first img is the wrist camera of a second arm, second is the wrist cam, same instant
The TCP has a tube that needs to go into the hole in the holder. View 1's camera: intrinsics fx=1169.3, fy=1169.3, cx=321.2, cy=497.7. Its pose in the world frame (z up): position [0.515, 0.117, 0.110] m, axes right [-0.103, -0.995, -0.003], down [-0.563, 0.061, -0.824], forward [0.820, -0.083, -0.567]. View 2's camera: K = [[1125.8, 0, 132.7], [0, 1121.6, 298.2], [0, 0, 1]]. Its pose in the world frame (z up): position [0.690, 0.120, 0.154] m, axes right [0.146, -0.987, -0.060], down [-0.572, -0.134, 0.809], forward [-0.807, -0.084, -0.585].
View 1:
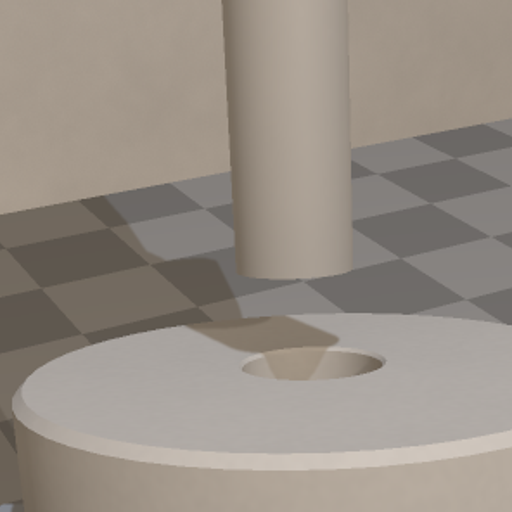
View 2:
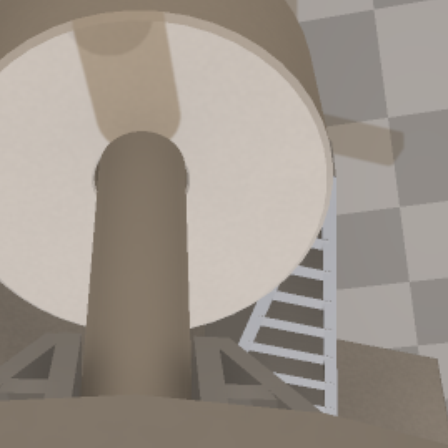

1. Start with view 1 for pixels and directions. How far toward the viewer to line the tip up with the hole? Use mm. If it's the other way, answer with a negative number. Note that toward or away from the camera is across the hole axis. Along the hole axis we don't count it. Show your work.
View 1: tip at (294, 269), hole at (312, 362)
View 2: tip at (142, 168), hole at (140, 180)
Let g be the gap along the axis, d the offset away from view 1's camera, and s the offset to the right in view 1
s ≈ -1.1 mm
In view 1 it looks 7.3 mm out along the axis: 0.97 g + 0.22 d = 7.3
In view 2 it looks -1.3 mm out along the axis: 0.55 g - 0.82 d + 0.18 s = -1.3
Solving: g = 6.3 mm, d = 5.5 mm
Final answer: +5.5
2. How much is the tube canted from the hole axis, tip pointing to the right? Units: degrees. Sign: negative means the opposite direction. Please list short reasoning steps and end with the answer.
Tip at (294, 269)
10 mm back along its center line: (289, 137)
If it were straight, that would be at (289, 137)
The difference has a component of 0.0 px to the right
At about 13.13 px/mm, that's 0.0 / 13.13 = 0.0 mm
Its tail end leans asin(0.0 / 10) = 0° that way
Final answer: 0
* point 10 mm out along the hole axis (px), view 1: (307, 229)
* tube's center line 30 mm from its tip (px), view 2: (137, 355)
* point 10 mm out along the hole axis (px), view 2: (139, 231)
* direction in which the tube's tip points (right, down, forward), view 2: [0.02, -0.63, 0.77]
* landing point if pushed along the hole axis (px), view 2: (142, 138)
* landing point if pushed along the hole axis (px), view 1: (297, 347)
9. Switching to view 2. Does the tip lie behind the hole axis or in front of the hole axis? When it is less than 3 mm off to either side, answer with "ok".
in front
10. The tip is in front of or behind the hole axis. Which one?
in front
